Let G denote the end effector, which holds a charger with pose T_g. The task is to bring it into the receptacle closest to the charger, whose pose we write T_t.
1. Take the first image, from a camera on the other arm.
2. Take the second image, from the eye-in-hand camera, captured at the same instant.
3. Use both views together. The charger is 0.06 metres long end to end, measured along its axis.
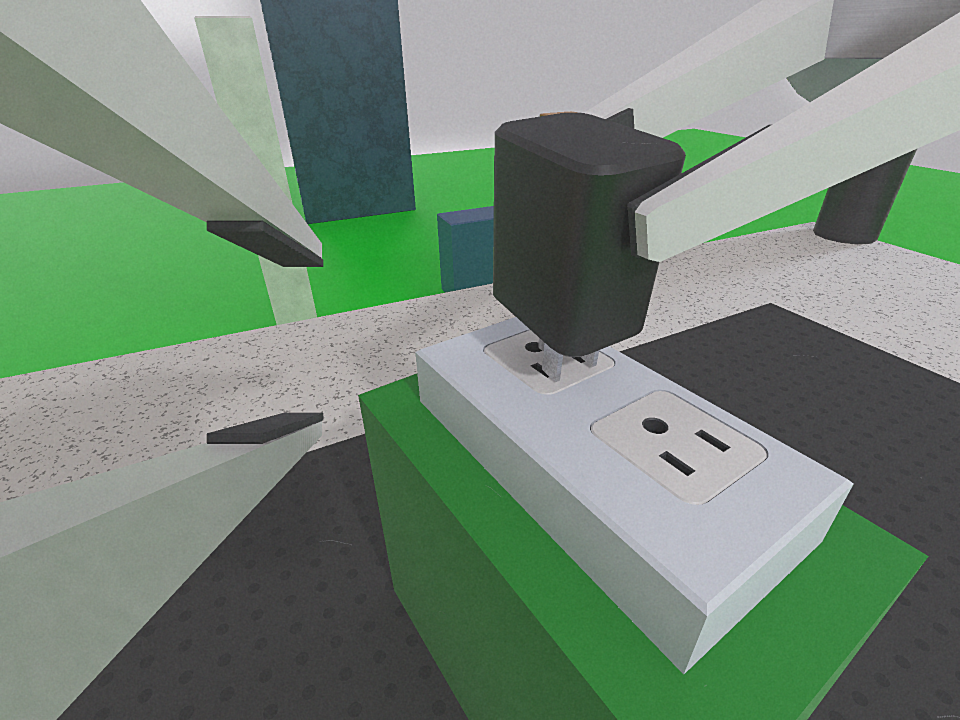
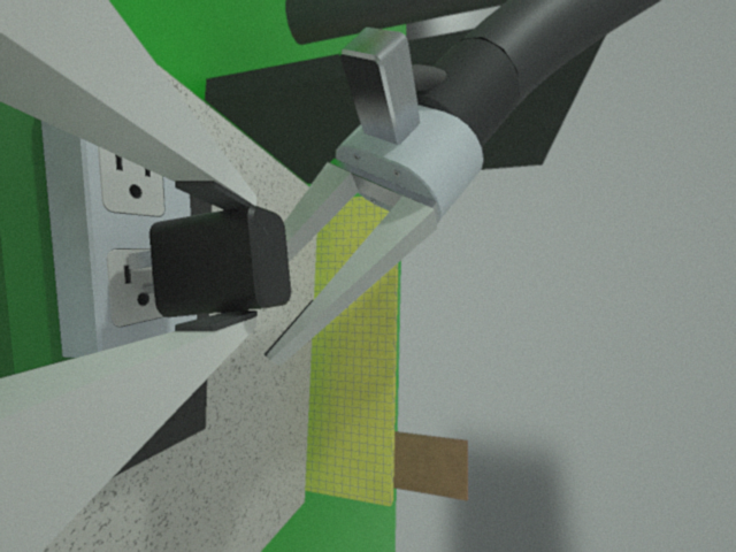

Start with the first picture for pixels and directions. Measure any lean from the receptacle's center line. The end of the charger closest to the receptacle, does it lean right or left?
It leans left.
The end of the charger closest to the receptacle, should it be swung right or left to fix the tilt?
It should be swung right.
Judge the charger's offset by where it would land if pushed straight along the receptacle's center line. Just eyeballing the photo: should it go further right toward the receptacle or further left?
It should go further left.
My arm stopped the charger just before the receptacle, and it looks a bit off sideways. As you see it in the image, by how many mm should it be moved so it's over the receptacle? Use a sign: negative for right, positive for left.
+3.1 mm
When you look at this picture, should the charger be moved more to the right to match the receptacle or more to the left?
left
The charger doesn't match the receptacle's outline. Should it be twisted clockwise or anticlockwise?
anticlockwise
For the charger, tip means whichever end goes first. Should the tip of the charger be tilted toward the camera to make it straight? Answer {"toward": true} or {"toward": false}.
{"toward": true}
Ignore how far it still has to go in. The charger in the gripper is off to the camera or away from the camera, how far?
To the camera, 3.4 mm.
